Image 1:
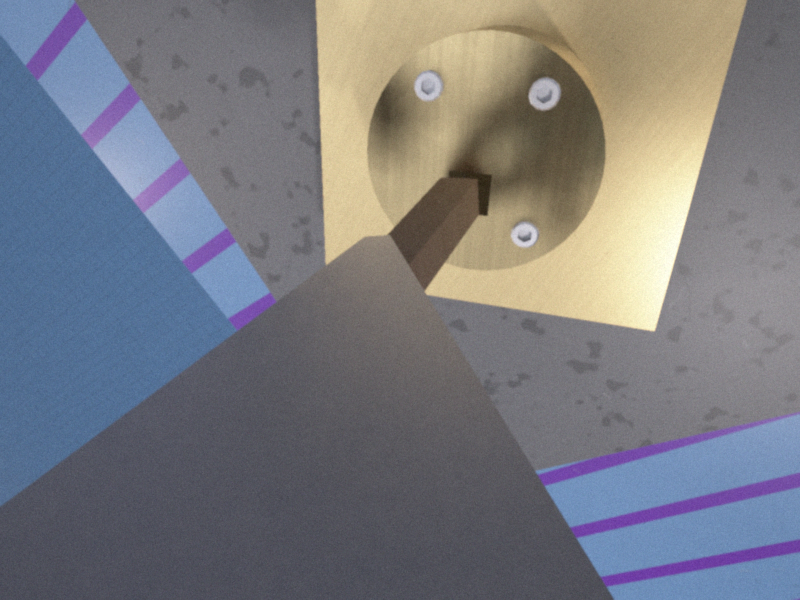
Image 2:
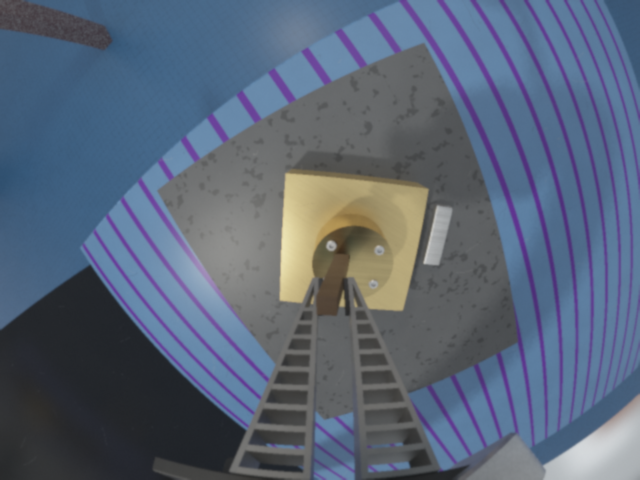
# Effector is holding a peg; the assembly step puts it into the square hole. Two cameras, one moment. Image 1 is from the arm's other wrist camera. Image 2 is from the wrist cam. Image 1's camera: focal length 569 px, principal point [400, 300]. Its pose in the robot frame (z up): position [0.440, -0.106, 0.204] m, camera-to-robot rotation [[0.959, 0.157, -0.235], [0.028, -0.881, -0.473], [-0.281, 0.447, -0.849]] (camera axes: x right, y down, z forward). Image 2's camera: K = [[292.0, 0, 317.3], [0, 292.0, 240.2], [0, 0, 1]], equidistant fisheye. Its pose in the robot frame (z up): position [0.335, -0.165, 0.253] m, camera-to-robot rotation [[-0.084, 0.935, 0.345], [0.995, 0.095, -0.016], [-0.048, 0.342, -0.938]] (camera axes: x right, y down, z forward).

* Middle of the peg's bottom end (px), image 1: [459, 196]
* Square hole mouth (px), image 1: [468, 193]
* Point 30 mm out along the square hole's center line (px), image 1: [442, 234]
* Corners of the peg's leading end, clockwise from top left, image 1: [440, 177], [477, 179], [478, 214], [443, 212]
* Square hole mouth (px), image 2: [341, 261]
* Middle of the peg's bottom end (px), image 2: [342, 260]
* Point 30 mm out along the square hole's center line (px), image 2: [343, 281]
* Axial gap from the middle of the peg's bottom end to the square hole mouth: 2.7 mm
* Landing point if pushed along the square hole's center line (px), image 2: [341, 259]
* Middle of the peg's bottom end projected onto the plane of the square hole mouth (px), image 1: [462, 192]

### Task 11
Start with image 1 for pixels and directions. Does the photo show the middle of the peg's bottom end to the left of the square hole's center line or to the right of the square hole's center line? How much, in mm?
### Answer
Left, 1.7 mm

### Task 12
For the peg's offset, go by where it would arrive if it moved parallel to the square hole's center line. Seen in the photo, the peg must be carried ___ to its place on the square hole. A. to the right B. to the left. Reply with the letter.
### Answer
A

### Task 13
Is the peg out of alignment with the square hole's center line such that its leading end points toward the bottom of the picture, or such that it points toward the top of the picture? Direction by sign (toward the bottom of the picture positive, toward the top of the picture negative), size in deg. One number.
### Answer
-7

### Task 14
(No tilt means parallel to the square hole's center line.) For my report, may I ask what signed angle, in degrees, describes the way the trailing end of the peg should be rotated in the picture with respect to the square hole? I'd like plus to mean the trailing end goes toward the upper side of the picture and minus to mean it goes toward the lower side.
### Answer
+7°

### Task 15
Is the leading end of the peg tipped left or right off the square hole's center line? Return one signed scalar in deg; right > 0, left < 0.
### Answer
+8

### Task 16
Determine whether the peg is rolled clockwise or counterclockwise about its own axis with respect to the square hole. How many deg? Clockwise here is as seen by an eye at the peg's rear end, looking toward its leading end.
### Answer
Counterclockwise, 6 degrees

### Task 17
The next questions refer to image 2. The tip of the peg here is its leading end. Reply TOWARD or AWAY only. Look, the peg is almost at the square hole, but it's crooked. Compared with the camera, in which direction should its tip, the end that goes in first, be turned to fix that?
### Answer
TOWARD

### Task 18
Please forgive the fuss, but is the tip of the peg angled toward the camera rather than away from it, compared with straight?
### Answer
No
